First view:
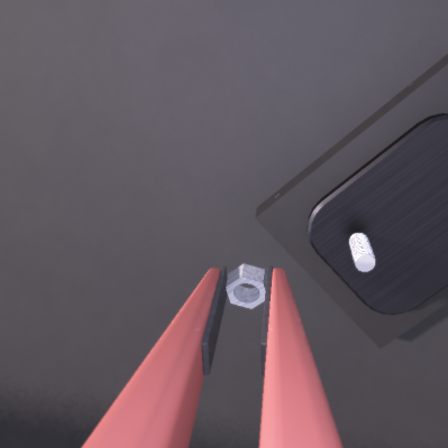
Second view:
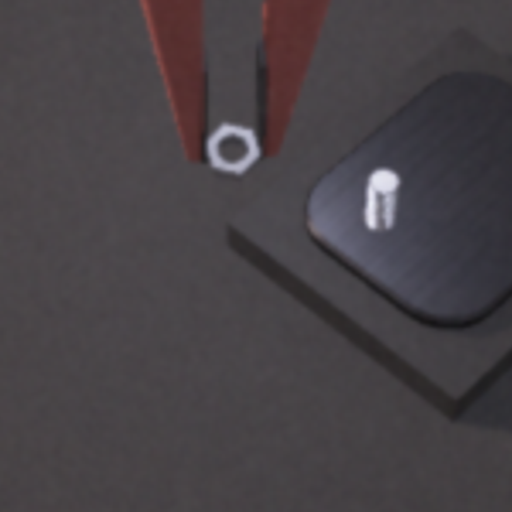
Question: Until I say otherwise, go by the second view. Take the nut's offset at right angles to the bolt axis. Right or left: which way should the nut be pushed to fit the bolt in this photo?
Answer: It should be pushed to the right.
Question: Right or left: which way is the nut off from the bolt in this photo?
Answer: It's off to the left.
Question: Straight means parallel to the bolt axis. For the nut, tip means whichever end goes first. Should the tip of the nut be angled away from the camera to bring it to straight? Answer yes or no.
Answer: no
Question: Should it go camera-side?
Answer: No.
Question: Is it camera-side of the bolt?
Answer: Yes.
